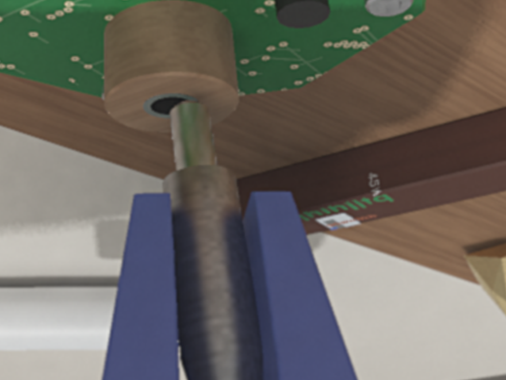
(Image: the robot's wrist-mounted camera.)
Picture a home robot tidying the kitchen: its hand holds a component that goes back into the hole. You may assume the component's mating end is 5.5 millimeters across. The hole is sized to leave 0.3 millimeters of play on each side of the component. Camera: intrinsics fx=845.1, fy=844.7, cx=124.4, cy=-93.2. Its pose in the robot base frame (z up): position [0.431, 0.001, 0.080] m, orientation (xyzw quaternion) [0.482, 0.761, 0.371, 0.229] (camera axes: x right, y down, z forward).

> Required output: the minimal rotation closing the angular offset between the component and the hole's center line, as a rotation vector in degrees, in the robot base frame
[1, 6, 0]
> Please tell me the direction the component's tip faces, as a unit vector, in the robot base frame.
[0.10, -0.02, -1.00]
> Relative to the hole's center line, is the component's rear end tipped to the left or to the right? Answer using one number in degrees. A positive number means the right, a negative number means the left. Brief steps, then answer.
Tip at [188, 107]
30 mm back along its center line: [219, 336]
If it were straight, that would be at [203, 342]
The difference has a component of 16.6 px to the right
At about 8.52 px/mm, that's 16.6 / 8.52 = 1.9 mm
Its rear end leans asin(1.9 / 30) = 4° that way, so its tip points to the left
So: 4
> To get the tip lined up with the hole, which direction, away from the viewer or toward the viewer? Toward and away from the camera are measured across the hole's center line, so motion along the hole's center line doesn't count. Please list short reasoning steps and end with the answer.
Tip at [188, 107], hole at [171, 105]
Gap along the axis ≈ 2.3 mm
Pushed straight in, it lands at [187, 92]
Its miss has a component of 12.5 px toward the viewer
Scale that way ≈ 3.06 px/mm
Offset = 12.5 / 3.06 = 4.1 mm
So: away
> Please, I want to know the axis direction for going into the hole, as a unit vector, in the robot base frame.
[0.00, 0.00, -1.00]
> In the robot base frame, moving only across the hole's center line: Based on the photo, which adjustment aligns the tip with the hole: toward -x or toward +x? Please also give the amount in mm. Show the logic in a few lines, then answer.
Move to the right ≈ -2.5 mm, along [-0.50, 0.87, 0.00]
Move away from the viewer ≈ 4.1 mm, along [0.87, 0.50, 0.00]
x: -2.5 × -0.5 + 4.1 × 0.87 = 4.8 mm
So: +x, 4.8 mm
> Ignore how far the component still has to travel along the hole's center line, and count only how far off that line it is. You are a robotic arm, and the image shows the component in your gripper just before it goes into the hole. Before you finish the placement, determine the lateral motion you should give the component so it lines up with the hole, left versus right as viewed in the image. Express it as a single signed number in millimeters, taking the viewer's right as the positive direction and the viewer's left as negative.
-2.5 mm
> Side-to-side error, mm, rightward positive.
2.5 mm
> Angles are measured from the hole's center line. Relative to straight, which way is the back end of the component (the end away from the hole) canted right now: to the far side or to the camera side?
Camera side
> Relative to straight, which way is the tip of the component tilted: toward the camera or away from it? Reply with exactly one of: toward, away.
away
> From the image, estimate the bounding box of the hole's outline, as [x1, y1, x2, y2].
[150, 96, 192, 114]
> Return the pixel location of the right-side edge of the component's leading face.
[202, 106]
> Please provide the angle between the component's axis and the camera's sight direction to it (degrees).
61 degrees
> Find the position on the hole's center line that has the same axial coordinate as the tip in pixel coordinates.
[172, 120]
